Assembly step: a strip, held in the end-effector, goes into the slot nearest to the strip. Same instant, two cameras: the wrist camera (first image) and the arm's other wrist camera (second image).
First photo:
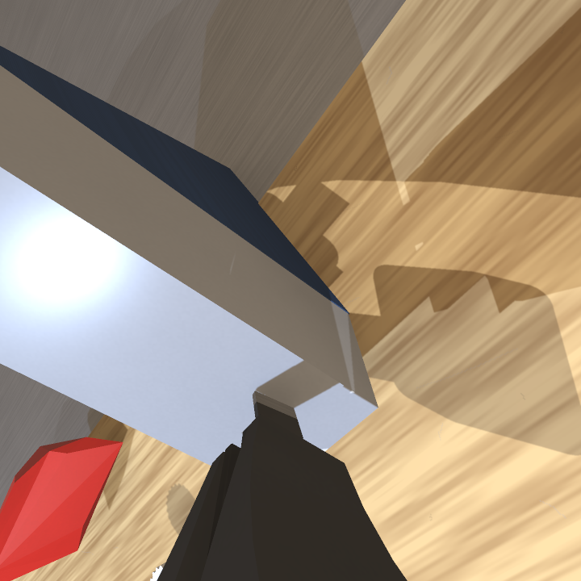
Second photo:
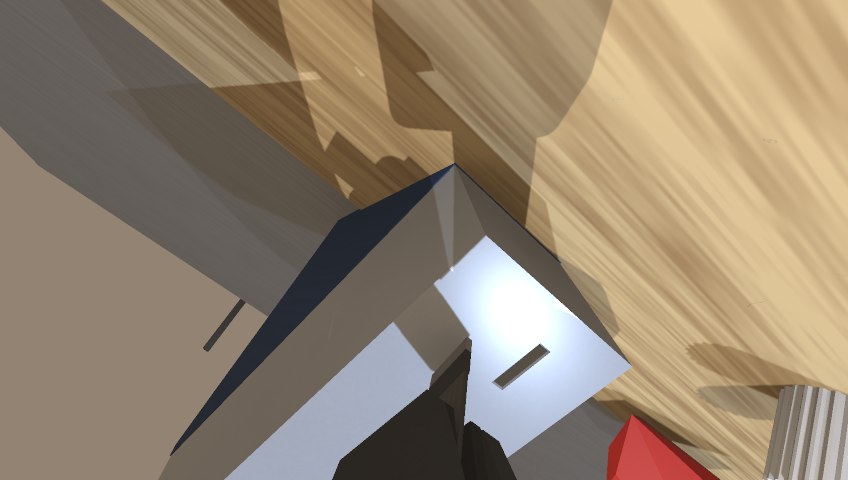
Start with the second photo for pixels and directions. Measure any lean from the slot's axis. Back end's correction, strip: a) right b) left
a
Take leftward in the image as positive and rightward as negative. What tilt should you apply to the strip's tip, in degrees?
8°
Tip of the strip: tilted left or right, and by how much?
Right by 8°
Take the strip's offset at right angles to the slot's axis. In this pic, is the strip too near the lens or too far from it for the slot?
Too near
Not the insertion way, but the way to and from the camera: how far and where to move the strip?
6.2 mm farther from the camera
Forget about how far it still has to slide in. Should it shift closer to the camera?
No
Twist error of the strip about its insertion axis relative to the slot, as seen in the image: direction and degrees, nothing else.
counterclockwise 7°
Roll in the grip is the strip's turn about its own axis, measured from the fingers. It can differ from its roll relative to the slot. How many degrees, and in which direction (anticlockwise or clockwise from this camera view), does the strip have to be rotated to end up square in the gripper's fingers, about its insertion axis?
7°, clockwise
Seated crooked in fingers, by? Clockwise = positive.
-7°
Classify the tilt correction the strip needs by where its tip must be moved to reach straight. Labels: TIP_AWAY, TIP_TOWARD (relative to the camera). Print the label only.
TIP_TOWARD
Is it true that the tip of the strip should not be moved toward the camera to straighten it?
No
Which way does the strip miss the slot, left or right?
left
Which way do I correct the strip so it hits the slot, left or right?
right
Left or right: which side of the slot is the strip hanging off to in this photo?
left
